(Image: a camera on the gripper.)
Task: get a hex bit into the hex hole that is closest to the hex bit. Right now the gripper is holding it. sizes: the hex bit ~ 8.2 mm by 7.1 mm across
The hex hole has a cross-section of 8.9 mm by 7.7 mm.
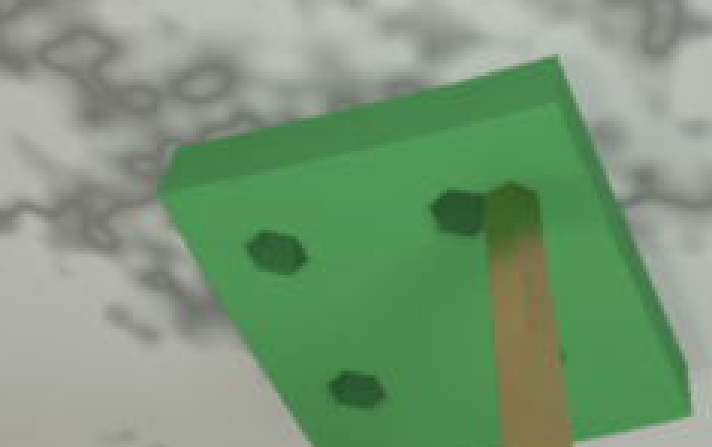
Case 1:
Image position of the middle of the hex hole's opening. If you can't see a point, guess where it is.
[462, 217]

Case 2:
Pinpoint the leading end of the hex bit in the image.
[510, 204]

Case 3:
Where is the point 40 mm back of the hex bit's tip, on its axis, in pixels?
[532, 404]

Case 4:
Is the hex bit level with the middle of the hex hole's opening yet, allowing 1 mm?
yes

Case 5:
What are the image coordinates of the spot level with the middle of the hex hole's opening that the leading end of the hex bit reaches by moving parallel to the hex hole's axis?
[510, 201]

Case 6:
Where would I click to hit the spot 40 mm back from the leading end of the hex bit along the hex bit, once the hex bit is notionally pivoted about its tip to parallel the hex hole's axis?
[500, 425]

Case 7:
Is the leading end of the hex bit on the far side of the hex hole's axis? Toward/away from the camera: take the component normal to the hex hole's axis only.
no

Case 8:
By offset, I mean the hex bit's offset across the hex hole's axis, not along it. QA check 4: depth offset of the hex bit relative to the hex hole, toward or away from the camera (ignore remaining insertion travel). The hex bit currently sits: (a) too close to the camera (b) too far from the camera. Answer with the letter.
a

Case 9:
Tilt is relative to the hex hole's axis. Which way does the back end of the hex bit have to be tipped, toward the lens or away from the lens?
Away from the lens

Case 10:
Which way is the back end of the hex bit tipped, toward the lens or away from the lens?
Toward the lens

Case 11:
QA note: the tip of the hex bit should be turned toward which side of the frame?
Right

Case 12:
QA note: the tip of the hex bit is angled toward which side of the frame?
Left

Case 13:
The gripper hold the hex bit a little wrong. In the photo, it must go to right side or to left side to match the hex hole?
Left side

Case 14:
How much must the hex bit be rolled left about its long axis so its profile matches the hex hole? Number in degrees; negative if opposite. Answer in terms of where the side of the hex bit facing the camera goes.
19

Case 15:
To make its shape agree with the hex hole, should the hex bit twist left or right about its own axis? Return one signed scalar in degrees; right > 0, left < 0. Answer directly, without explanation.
-19

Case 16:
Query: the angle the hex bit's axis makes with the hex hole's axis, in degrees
7 deg
